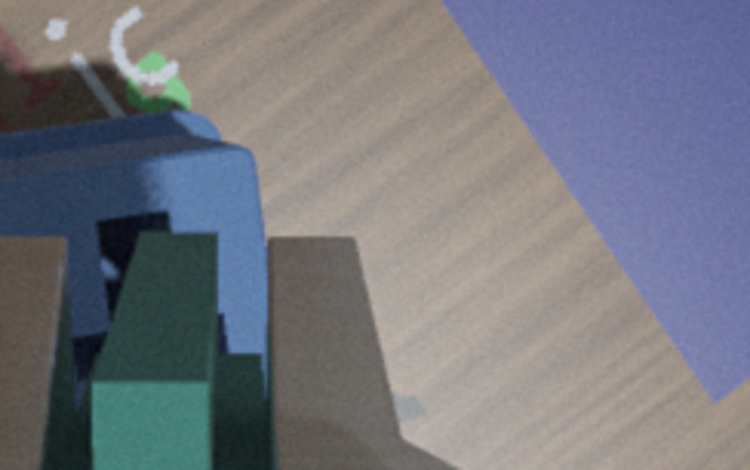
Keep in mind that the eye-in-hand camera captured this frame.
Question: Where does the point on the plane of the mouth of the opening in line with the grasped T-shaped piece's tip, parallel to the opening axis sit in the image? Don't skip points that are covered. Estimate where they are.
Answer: (143, 291)
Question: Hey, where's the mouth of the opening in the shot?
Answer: (143, 292)
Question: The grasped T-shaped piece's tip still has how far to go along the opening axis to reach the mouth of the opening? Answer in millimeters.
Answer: Hard to tell when looking along the axis: roughly 2 to 23 mm. A look from the side would help.
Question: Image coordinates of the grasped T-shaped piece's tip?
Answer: (179, 315)
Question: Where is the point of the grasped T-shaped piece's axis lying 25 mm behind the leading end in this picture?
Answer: (170, 374)
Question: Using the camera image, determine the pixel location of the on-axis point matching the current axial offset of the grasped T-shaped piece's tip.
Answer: (179, 316)
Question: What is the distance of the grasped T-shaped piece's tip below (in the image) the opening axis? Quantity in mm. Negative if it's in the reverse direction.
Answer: -0.1
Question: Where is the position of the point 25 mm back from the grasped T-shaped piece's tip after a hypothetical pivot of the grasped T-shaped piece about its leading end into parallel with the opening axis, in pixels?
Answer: (245, 357)
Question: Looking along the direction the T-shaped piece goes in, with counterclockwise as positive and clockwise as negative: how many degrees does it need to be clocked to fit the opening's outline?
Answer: 7.5°
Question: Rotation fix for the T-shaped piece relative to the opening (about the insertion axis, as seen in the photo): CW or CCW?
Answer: CCW
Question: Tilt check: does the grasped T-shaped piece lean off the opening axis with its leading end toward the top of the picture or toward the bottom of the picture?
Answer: up
